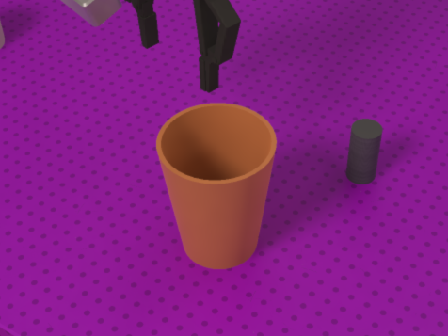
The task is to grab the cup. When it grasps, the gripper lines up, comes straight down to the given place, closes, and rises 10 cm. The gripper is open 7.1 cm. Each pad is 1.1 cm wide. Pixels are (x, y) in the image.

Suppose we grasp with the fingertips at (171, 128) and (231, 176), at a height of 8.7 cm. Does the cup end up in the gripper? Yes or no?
Yes
